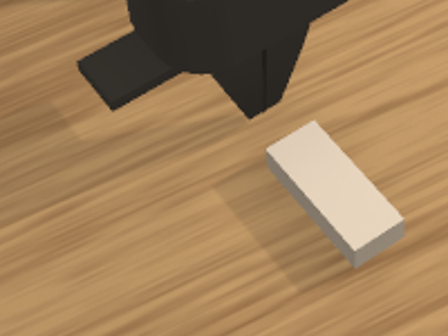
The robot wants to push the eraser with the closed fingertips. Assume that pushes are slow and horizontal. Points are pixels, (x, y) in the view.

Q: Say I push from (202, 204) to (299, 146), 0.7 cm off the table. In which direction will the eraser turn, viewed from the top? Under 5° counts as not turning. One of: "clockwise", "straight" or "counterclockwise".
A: clockwise

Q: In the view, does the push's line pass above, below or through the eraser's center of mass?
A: Above it

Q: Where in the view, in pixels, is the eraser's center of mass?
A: (334, 192)
